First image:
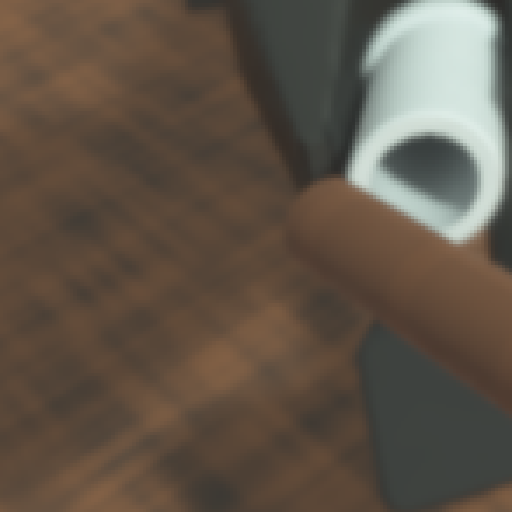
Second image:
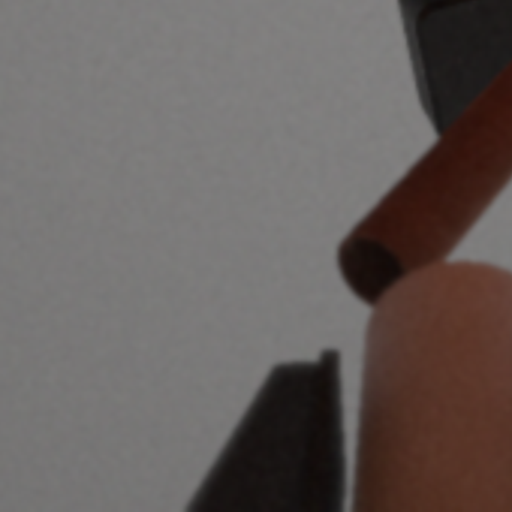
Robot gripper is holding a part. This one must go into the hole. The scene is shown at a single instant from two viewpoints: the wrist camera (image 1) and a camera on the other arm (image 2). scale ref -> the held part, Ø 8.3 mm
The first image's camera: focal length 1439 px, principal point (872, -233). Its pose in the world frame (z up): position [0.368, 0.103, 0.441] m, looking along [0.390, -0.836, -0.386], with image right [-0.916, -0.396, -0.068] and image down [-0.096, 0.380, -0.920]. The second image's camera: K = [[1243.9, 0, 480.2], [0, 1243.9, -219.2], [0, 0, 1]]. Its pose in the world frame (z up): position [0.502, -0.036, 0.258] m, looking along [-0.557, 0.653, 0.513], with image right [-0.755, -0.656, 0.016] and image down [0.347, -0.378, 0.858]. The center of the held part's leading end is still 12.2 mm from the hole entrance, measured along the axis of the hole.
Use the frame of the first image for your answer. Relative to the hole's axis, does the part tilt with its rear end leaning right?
yes
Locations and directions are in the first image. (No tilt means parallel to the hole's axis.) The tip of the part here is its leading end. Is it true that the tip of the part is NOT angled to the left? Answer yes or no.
no
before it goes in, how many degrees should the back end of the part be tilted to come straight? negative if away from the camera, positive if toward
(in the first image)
-10°
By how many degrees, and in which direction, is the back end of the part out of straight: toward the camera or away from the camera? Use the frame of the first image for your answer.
10°, toward the camera
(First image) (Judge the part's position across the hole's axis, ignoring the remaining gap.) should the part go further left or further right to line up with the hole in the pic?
further right
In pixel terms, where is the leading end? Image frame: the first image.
(327, 222)
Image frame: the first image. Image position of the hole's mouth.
(425, 183)
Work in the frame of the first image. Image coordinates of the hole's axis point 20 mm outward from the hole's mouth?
(413, 275)
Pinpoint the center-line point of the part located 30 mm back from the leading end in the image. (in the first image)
(493, 330)
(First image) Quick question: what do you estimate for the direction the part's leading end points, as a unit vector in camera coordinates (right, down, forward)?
[-0.70, -0.06, 0.71]
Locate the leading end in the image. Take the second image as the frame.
(374, 273)
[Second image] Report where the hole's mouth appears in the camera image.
(460, 337)
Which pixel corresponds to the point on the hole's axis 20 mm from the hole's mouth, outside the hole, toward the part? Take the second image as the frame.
(457, 184)
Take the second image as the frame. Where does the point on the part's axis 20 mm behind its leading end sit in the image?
(481, 152)
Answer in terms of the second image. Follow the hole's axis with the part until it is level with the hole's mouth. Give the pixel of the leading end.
(366, 376)
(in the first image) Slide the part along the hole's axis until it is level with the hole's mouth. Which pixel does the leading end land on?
(341, 170)
